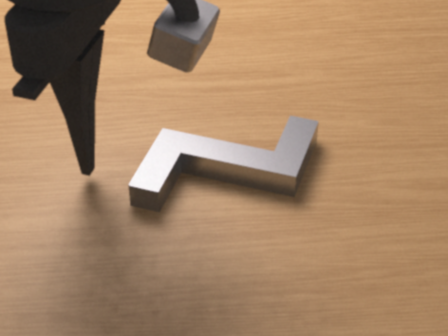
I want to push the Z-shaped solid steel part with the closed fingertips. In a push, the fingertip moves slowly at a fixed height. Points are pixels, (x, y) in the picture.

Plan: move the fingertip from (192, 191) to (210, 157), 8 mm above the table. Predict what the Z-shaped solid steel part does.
It slides, and turns clockwise by about 10° (seen from above).

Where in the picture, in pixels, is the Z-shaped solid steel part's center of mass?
(227, 162)

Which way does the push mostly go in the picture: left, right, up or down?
up
